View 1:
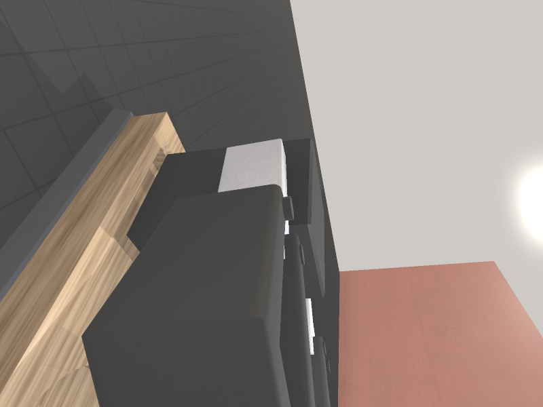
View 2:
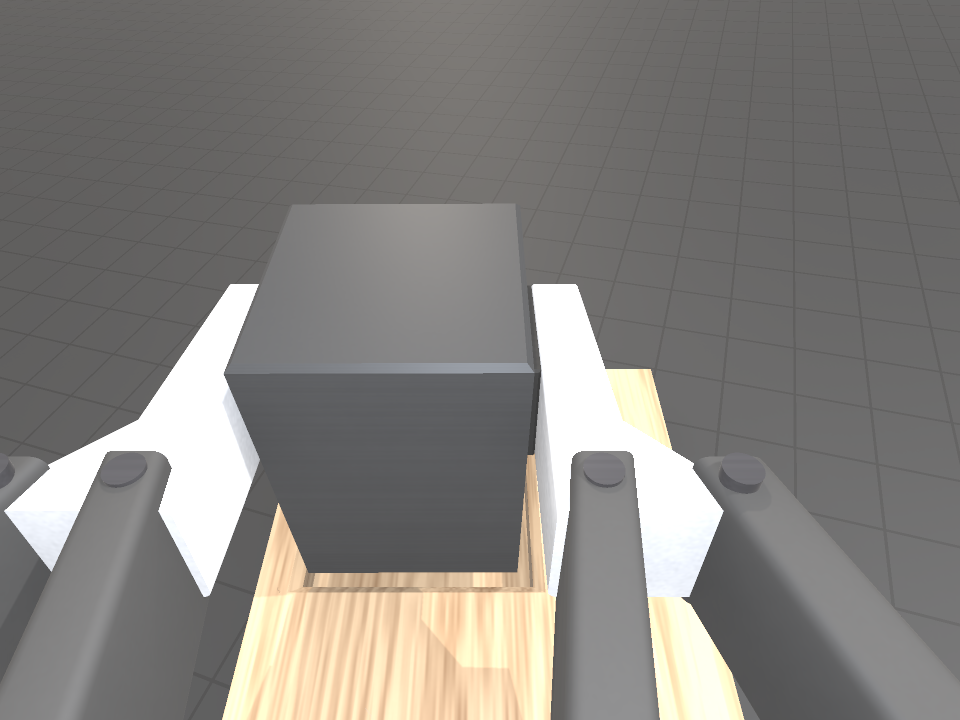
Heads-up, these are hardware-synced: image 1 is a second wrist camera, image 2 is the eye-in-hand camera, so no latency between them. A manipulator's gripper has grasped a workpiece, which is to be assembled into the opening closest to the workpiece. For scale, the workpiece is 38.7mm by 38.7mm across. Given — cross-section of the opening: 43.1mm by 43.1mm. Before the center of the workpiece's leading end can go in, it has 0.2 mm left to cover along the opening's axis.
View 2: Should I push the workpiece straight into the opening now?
Yes. It's lined up and straight, so guide it straight in.

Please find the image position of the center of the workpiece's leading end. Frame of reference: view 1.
[170, 227]

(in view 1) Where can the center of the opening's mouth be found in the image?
[171, 226]

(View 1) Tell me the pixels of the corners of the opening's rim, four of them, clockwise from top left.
[165, 146], [204, 221], [177, 307], [119, 235]

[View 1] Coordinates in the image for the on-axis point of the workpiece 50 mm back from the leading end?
[303, 218]

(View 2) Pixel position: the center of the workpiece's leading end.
[420, 486]

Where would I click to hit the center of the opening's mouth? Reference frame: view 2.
[424, 483]

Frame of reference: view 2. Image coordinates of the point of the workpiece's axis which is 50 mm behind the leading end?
[396, 301]

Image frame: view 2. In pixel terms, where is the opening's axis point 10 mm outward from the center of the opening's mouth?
[421, 454]

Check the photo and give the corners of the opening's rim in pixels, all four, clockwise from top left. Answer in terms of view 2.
[337, 404], [522, 404], [533, 582], [300, 582]

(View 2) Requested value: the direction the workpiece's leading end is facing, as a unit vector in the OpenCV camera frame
[0.00, 0.70, 0.71]

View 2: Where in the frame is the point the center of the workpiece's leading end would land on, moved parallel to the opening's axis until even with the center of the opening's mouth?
[420, 486]

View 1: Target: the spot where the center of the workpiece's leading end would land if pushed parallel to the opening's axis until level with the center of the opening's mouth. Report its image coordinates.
[169, 227]

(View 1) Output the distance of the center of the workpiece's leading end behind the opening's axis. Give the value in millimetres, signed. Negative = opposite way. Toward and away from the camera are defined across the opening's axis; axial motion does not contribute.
-1.2

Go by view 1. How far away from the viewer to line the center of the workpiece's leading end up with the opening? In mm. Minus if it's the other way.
1.2
